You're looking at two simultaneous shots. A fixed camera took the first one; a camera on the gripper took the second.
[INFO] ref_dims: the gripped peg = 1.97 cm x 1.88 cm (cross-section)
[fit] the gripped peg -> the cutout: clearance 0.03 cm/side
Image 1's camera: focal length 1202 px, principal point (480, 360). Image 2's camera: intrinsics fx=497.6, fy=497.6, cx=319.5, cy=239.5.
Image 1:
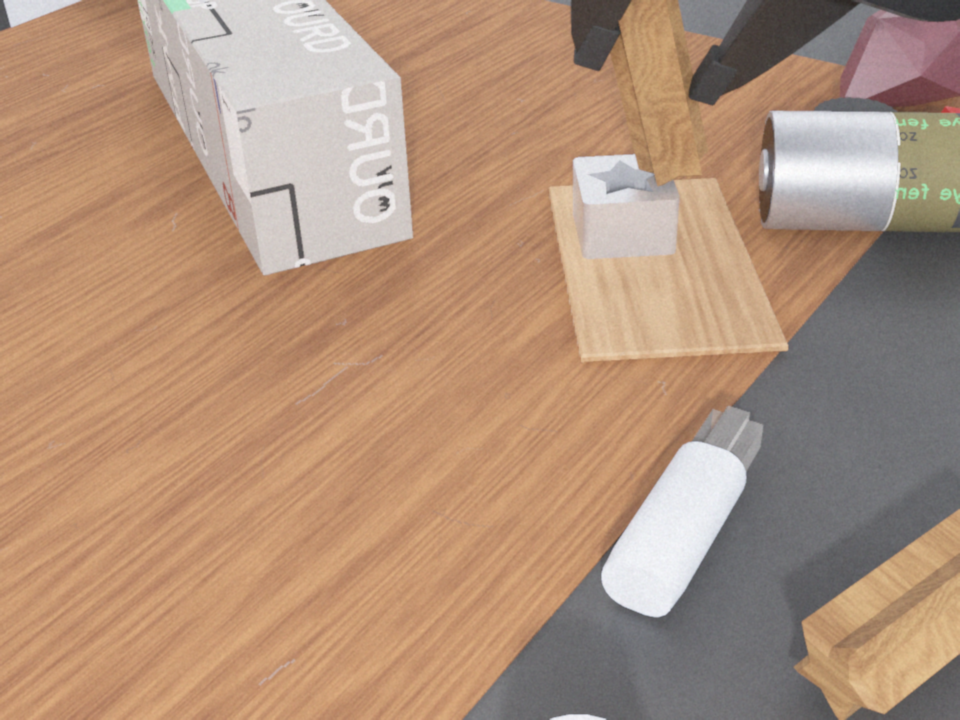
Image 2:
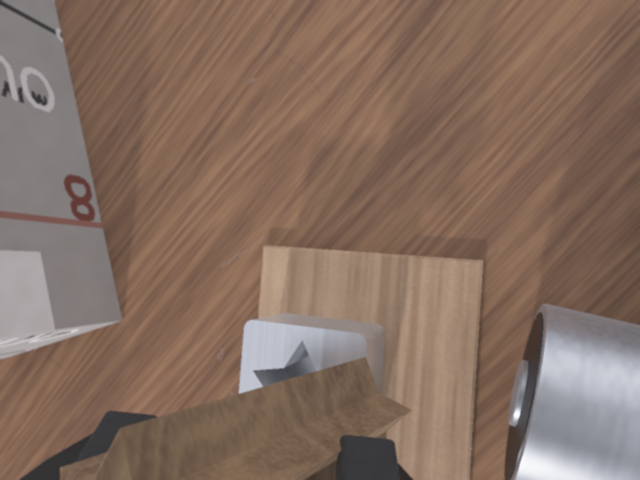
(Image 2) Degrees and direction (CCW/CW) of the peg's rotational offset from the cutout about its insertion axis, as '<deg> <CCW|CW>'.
2 CW
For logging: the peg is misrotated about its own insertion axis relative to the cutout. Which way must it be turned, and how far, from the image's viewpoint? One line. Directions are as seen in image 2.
counterclockwise 2 degrees
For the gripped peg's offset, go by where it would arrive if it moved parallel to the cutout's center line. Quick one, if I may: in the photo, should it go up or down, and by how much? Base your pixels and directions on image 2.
Up, 1.4 mm
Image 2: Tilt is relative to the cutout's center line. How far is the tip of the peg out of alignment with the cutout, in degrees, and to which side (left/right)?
15 degrees, right
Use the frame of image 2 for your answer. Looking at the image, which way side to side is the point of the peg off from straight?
Right
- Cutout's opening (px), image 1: (625, 177)
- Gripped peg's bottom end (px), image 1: (675, 169)
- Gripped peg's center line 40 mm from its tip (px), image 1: (646, 37)
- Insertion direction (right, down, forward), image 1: [0.03, 0.80, 0.60]
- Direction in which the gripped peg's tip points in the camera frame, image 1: [0.28, 0.75, 0.59]
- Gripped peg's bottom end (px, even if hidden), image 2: (363, 411)
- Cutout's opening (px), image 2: (298, 395)
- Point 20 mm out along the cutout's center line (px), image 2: (252, 424)
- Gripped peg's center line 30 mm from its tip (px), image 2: (256, 463)
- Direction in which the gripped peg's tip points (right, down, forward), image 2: [0.56, 0.06, 0.83]
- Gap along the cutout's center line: 2.0 mm
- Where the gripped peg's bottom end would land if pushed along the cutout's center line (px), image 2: (366, 408)
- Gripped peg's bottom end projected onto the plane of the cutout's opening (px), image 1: (675, 175)
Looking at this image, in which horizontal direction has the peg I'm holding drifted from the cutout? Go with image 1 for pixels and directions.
To the right.
